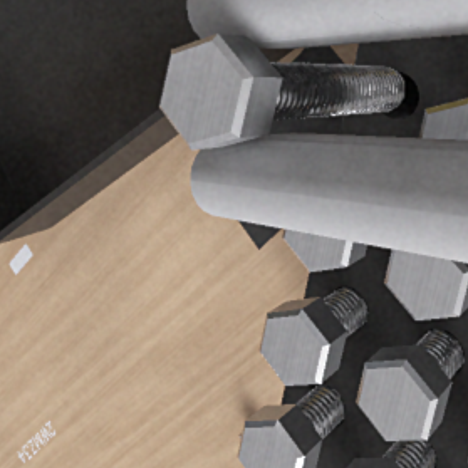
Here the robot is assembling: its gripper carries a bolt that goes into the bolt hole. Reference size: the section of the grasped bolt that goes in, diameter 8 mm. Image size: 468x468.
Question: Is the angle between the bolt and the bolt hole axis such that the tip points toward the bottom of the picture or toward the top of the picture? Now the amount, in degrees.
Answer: 4° down
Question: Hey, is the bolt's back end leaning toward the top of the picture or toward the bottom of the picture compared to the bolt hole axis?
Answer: up
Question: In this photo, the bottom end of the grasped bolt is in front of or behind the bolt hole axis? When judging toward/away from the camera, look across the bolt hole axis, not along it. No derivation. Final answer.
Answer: behind
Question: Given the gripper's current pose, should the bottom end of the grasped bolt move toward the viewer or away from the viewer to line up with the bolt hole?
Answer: toward
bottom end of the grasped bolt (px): x=385, y=88
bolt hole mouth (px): x=396, y=95
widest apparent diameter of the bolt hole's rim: 48 px
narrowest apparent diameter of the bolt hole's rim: 44 px
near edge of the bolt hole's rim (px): x=418, y=90
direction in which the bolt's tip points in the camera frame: [0.50, 0.00, 0.87]
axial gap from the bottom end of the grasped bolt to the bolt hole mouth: 2.7 mm
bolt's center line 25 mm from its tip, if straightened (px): x=314, y=103
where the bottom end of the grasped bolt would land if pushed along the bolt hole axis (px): x=391, y=87
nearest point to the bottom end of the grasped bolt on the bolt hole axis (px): x=390, y=96
